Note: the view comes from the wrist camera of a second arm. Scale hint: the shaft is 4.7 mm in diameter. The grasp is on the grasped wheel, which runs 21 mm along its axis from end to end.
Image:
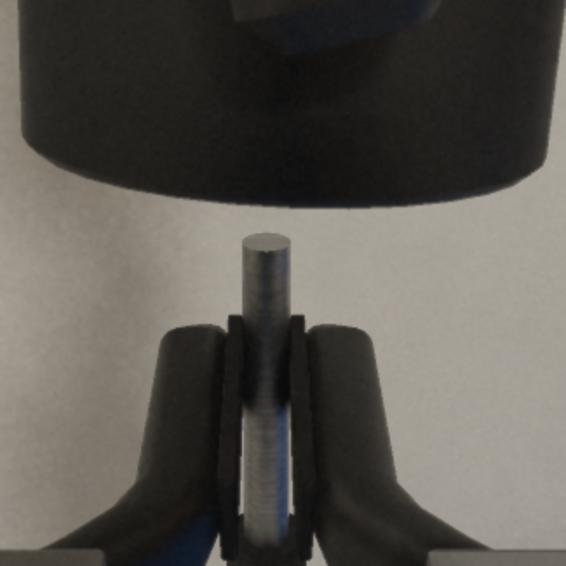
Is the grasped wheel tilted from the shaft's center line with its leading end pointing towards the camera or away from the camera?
towards
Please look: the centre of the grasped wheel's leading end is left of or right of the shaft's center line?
right
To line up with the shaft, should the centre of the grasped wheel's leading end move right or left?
left
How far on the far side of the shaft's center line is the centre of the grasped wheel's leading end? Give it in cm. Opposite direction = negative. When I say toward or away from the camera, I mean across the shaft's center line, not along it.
-0.99
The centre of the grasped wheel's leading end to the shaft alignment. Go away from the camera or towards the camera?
away
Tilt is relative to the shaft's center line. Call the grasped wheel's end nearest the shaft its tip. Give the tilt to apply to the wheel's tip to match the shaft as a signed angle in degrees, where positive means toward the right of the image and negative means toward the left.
+2°
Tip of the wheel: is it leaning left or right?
Left.
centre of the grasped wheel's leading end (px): [282, 137]
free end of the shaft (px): [266, 241]
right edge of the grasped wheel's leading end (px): [529, 148]
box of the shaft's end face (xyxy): [242, 232, 290, 251]
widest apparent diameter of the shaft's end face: 49 px
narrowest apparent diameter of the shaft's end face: 18 px
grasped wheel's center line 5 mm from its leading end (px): [285, 73]
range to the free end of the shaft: 7.2 cm
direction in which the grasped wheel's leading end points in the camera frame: [-0.04, 0.98, 0.21]
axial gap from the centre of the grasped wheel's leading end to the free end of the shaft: 1.26 cm
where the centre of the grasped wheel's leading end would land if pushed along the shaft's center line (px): [281, 287]
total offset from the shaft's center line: 1.00 cm
